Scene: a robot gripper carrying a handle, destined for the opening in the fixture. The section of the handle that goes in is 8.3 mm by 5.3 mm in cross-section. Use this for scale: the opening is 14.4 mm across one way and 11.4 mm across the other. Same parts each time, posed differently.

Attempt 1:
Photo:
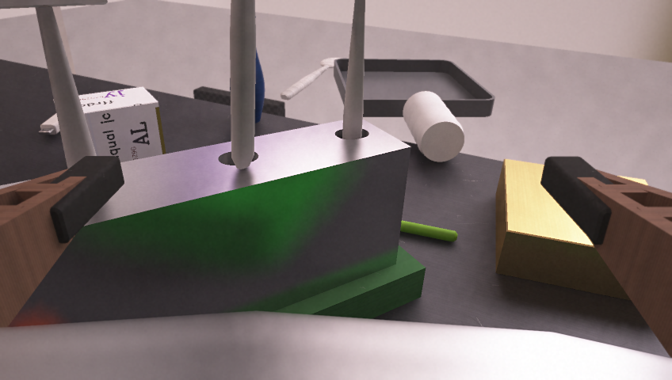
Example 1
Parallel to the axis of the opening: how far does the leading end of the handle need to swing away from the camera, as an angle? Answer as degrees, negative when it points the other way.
-4.5
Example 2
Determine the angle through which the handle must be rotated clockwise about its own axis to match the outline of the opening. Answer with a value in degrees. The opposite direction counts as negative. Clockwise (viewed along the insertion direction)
20.4
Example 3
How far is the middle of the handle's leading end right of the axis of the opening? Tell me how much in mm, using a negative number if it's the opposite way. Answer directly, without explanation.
1.3
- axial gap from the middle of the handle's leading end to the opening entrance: 0.8 mm

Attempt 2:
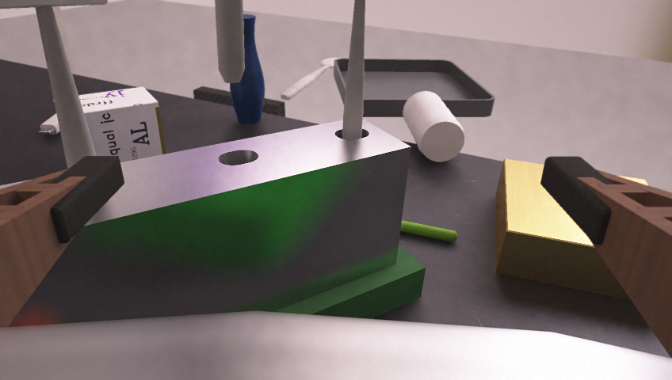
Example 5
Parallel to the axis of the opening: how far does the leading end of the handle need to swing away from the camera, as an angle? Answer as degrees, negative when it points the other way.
2.8
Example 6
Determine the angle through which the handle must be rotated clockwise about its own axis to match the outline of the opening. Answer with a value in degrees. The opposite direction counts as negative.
-0.9
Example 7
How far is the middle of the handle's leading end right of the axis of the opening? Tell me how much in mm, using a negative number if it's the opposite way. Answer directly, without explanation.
-0.3
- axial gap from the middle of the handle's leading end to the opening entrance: 28.6 mm

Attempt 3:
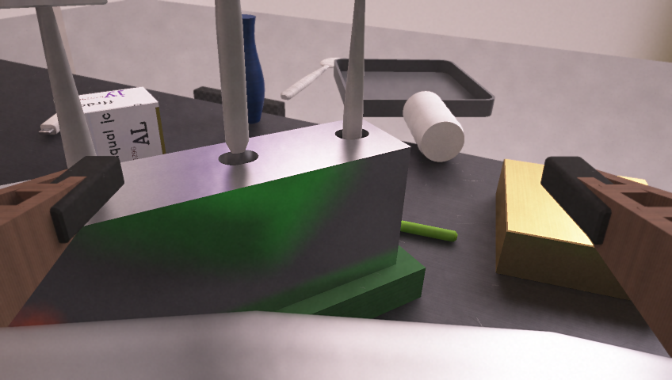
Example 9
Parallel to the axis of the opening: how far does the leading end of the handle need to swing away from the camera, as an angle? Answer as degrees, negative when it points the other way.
0.0
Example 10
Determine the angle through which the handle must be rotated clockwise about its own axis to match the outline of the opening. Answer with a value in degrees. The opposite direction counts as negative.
0.0
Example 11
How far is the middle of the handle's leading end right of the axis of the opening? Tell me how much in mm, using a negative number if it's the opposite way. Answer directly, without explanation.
0.0
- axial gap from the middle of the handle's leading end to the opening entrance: 2.4 mm

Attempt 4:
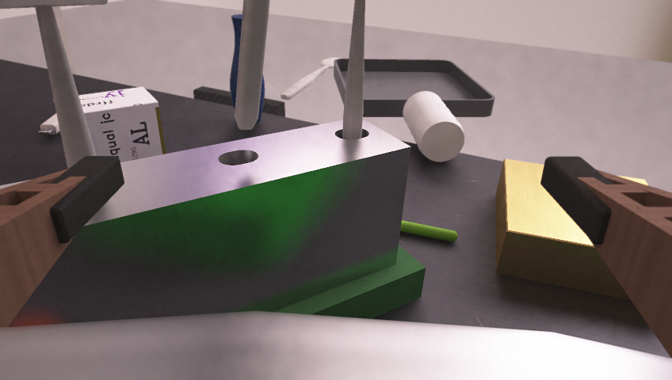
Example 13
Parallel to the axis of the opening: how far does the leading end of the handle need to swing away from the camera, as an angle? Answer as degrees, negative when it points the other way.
2.8
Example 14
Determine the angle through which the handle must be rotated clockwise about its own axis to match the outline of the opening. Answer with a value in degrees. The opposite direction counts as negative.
0.0
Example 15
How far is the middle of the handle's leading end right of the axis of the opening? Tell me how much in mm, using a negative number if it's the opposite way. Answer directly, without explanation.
3.1
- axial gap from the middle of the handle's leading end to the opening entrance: 10.5 mm

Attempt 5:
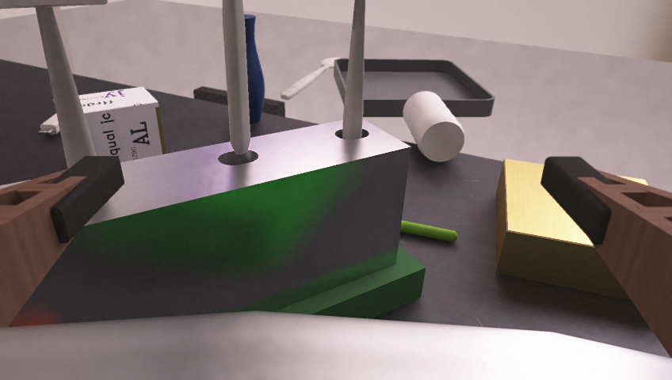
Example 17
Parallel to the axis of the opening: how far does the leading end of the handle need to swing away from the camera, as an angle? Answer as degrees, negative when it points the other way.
6.3
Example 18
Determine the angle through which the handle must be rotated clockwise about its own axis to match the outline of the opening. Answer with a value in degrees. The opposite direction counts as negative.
33.6
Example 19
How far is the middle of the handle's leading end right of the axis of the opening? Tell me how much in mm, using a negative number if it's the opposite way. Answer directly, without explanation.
1.1
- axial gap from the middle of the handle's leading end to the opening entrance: 0.4 mm

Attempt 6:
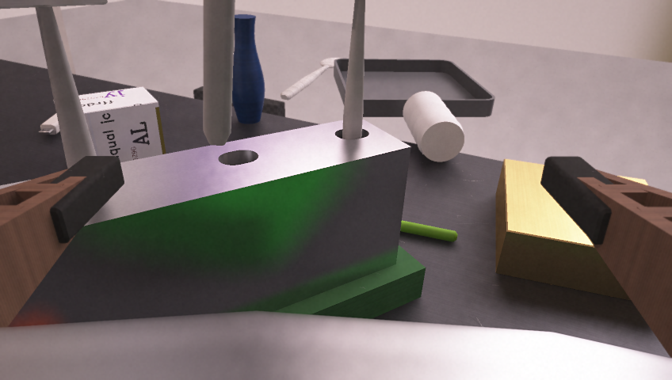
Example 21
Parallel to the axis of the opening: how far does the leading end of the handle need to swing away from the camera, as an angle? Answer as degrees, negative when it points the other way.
-2.5
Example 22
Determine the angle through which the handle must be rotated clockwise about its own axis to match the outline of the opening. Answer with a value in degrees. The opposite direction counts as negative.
-24.3
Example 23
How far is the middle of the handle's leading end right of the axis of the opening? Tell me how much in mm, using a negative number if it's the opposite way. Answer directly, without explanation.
-6.6
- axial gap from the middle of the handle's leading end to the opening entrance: 12.5 mm
